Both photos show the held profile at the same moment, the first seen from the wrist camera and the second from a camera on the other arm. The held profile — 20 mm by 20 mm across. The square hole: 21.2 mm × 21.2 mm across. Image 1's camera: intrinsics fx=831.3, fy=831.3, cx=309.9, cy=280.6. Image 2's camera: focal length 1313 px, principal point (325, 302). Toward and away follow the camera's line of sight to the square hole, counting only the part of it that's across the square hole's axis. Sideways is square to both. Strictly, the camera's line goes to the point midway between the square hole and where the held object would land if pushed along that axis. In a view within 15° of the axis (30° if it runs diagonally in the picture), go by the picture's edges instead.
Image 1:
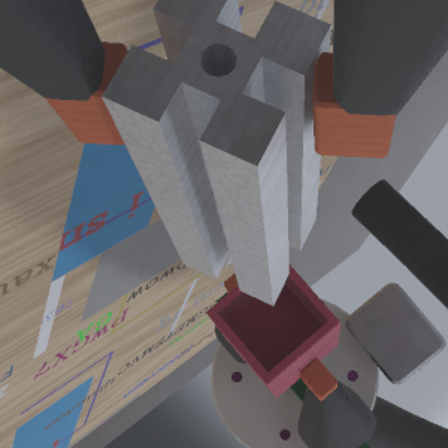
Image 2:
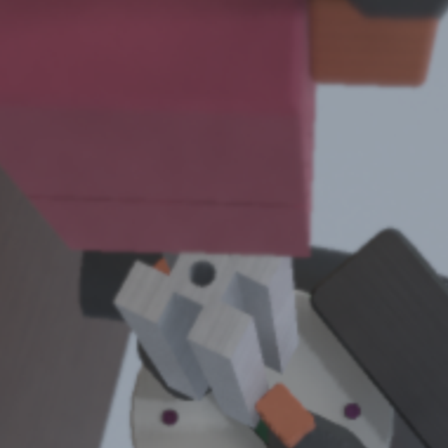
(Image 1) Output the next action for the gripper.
Twist the held profile 24° clockwise, as seen from its rear end. Shift the held profile 1.3 mm right and 5.3 mm down in the image. Then slide it straight in.

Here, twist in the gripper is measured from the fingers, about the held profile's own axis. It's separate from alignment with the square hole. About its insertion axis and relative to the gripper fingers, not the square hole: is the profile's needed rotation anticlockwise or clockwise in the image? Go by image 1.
anticlockwise

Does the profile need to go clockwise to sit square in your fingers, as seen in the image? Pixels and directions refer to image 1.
No

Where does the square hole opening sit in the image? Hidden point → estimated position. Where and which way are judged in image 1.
(272, 317)

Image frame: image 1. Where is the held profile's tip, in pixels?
(250, 241)

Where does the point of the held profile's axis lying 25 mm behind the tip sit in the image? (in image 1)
(242, 199)

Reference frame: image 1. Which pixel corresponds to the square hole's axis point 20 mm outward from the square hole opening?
(268, 303)

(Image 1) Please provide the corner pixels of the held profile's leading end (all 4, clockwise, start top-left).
(228, 179), (315, 219), (273, 306), (183, 264)

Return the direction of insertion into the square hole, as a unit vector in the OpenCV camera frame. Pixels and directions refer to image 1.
[0.01, 0.21, 0.98]

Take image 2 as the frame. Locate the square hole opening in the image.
(197, 139)

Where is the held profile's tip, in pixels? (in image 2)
(202, 273)

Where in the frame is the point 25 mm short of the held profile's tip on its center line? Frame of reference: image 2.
(215, 311)

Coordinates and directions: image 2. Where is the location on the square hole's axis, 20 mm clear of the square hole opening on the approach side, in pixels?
(213, 190)

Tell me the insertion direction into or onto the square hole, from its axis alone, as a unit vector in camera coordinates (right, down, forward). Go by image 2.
[0.00, -0.19, -0.98]

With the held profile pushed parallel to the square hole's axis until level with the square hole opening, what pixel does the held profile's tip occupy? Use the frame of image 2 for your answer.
(151, 160)

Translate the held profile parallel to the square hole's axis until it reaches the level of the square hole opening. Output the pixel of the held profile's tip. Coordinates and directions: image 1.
(268, 297)

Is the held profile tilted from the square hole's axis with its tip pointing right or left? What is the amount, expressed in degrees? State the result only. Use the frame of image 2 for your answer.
1° right

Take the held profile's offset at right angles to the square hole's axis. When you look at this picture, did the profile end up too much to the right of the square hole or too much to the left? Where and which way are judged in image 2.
left

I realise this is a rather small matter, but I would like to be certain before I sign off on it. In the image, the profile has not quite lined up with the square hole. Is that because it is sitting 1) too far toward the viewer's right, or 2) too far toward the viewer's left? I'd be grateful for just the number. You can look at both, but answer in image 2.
2
